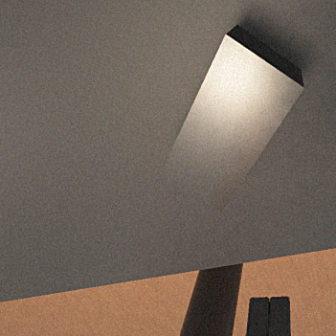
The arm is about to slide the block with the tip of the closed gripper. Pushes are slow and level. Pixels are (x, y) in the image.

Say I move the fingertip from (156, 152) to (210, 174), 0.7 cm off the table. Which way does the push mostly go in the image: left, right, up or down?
right

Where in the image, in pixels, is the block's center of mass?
(229, 125)

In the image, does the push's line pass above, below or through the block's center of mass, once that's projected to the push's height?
Below it

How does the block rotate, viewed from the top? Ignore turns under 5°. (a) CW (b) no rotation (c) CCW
c
